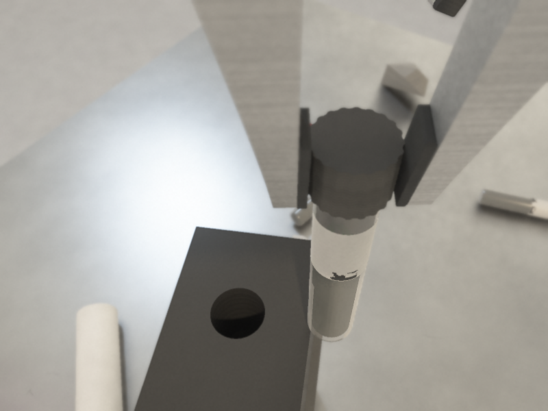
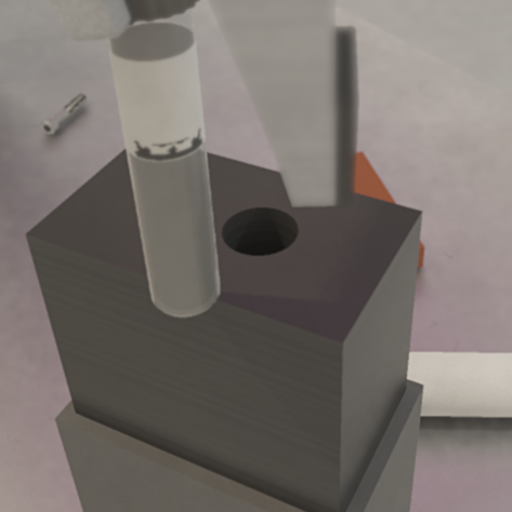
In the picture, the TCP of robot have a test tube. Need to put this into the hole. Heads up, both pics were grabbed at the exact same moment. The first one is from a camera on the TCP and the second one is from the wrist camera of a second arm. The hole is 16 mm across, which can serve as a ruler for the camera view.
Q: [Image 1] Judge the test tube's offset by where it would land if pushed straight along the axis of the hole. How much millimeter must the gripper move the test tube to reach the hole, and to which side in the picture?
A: 26 mm to the left
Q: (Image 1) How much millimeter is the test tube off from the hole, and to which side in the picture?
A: 26 mm to the right
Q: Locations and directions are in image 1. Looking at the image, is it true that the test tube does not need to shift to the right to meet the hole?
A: Yes
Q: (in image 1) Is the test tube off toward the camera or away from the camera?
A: toward the camera
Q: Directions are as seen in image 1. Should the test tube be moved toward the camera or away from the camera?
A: away from the camera
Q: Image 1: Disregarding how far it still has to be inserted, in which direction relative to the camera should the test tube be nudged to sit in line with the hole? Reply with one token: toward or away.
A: away
